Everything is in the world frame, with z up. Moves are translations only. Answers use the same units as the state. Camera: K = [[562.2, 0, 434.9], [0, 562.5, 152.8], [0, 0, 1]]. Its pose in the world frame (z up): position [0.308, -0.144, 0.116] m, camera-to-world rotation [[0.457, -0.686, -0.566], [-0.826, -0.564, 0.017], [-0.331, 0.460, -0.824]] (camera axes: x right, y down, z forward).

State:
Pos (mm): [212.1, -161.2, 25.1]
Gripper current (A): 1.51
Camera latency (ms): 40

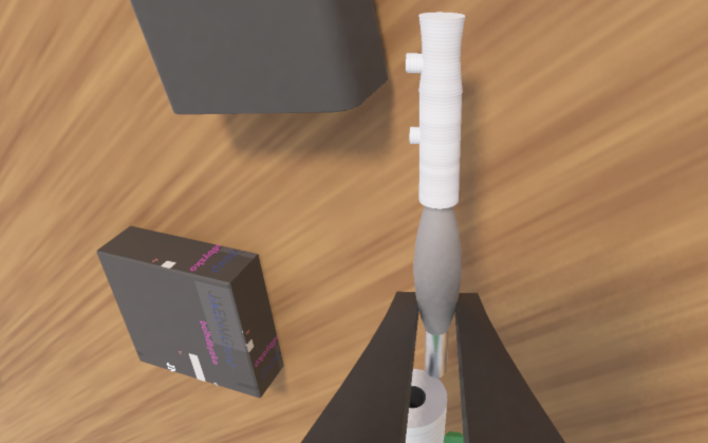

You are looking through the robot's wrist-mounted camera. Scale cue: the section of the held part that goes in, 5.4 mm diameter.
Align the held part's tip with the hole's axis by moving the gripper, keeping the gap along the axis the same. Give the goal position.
[210.9, -158.3, 31.5]
